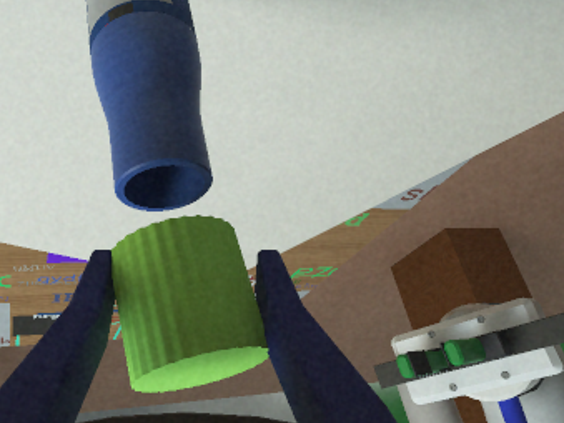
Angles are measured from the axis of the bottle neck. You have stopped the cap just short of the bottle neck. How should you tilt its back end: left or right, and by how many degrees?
Left, 5°
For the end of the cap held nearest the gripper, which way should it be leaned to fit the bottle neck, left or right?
left
